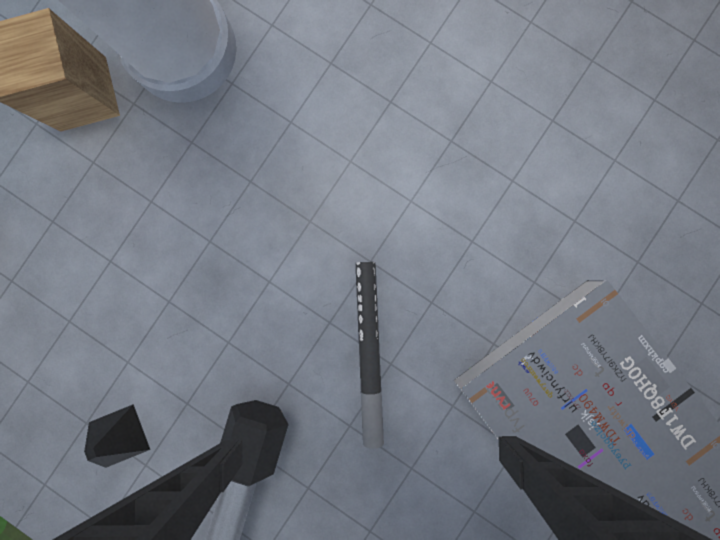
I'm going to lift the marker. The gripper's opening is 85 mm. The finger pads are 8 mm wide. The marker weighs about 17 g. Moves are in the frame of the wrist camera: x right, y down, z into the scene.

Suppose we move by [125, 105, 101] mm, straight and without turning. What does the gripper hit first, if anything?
Nothing

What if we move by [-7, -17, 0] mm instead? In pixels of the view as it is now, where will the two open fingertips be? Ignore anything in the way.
[222, 401] and [477, 397]

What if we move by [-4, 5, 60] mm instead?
[276, 398] and [443, 395]

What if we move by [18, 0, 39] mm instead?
[311, 405] and [502, 402]
